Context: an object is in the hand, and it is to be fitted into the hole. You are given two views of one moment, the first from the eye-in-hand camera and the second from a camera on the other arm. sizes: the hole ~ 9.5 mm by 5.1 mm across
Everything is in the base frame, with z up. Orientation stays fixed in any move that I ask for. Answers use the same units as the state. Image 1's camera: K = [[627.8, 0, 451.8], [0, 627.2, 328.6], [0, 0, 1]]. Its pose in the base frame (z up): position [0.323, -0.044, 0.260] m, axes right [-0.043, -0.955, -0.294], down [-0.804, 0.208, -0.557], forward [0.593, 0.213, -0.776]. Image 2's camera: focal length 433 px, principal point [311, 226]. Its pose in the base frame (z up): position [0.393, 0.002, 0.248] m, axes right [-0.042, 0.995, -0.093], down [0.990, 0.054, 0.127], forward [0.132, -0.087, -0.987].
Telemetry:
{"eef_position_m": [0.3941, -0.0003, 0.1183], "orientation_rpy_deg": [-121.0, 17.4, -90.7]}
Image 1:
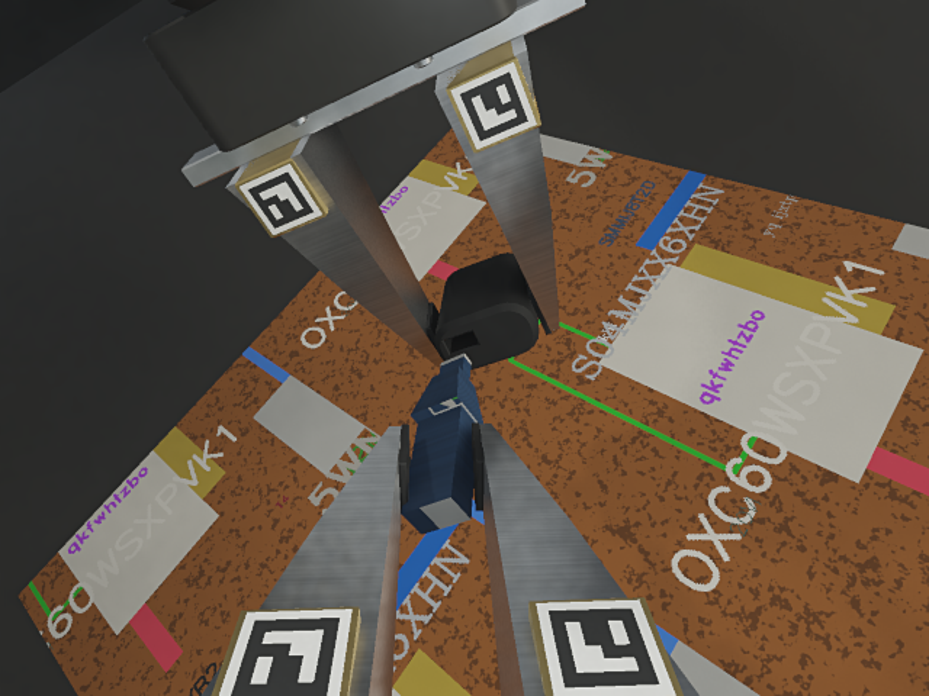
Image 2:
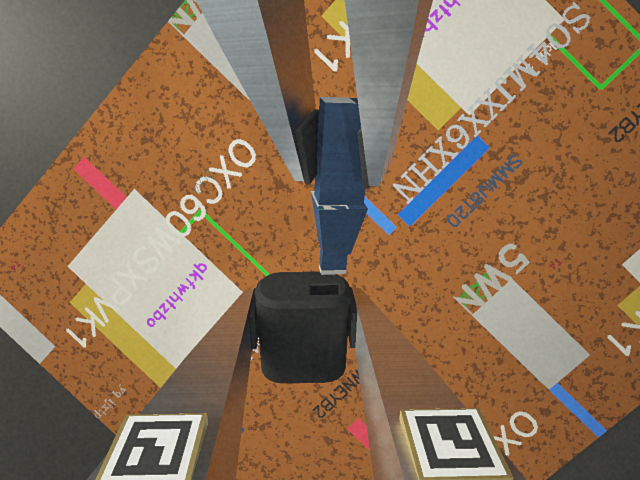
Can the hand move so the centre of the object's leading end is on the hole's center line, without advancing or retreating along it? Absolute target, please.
[0.3954, -0.0024, 0.1212]
